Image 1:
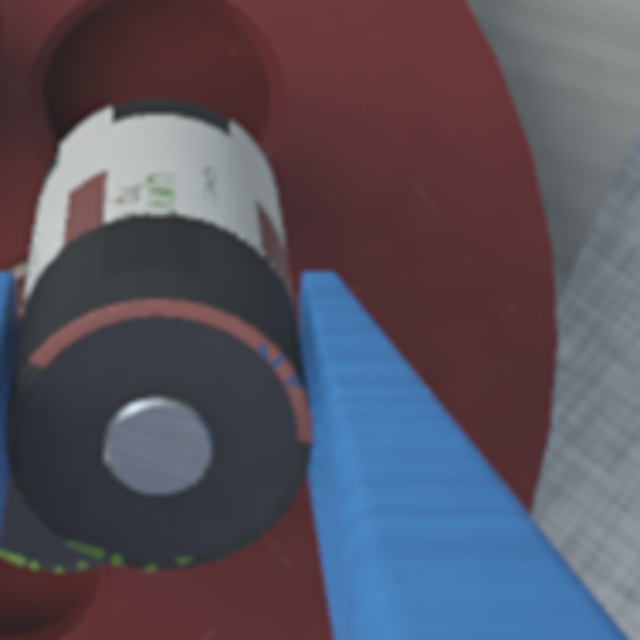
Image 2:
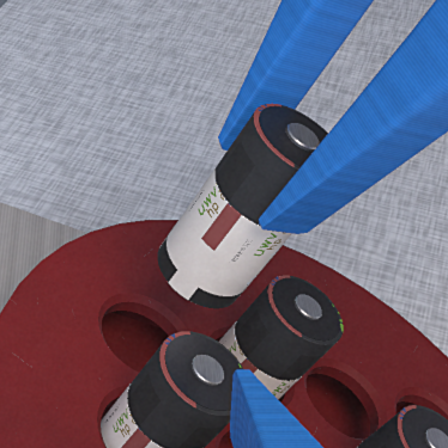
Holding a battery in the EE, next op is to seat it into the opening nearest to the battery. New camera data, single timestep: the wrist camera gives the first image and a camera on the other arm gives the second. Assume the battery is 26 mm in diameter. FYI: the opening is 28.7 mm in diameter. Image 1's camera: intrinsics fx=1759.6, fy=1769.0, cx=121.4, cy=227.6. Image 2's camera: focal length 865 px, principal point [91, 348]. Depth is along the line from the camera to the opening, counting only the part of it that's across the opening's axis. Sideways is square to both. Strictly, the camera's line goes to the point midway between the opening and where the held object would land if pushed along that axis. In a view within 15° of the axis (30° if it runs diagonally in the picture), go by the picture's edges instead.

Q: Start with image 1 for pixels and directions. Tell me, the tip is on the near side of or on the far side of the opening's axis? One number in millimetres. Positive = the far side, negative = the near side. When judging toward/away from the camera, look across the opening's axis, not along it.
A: 1.3

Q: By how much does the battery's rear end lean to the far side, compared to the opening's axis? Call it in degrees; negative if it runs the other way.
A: 0

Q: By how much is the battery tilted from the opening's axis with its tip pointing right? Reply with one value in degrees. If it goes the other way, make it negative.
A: 0
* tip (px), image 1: [158, 209]
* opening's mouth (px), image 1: [155, 108]
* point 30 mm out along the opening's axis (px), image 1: [157, 203]
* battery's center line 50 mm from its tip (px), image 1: [158, 442]
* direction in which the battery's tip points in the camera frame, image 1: [0.02, -0.40, 0.92]
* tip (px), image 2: [197, 273]
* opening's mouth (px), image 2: [147, 334]
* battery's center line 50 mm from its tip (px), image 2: [301, 139]
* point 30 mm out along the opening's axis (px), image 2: [196, 269]
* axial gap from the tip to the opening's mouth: 28.6 mm
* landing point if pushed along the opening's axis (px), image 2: [150, 334]
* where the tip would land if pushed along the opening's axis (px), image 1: [156, 118]

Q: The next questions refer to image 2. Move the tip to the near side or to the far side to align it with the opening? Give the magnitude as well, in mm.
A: near side, 1.0 mm
